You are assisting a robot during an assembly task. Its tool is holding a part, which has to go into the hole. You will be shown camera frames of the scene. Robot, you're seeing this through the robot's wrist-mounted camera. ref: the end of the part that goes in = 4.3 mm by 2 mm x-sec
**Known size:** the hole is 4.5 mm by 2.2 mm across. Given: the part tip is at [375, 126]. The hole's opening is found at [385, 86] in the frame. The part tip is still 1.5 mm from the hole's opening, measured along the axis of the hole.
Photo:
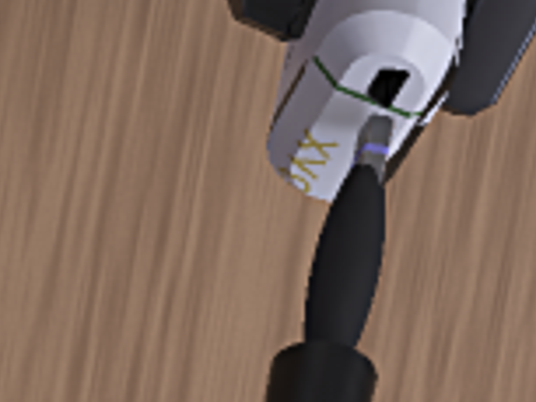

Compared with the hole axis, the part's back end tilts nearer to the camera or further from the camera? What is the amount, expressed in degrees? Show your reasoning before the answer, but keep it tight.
If it were straight, the part would be seen about 44° from end-on
It's seen about 53° from end-on
Its back end leans 53 - 44 = 9° further from the camera, so its leading end points nearer to the camera
Answer: 9° further

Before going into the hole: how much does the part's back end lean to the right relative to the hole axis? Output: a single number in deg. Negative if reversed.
-3

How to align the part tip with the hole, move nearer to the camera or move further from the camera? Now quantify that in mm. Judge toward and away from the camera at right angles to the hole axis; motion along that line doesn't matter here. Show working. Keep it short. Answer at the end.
Leading end at [375, 126], hole at [385, 86]
Gap along the axis ≈ 1.5 mm
Pushed straight in, it lands at [377, 114]
Its miss has a component of 28.7 px further from the camera
Scale that way ≈ 8.85 px/mm
Offset = 28.7 / 8.85 = 3.2 mm
Answer: 3.2 mm nearer

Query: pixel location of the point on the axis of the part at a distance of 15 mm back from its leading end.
[344, 274]

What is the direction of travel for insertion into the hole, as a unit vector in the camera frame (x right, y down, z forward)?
[0.13, -0.74, 0.66]

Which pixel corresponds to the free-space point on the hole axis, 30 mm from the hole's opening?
[345, 362]

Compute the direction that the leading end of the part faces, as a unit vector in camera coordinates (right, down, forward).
[0.19, -0.83, 0.53]

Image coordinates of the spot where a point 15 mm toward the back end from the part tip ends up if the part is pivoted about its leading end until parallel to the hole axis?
[356, 257]
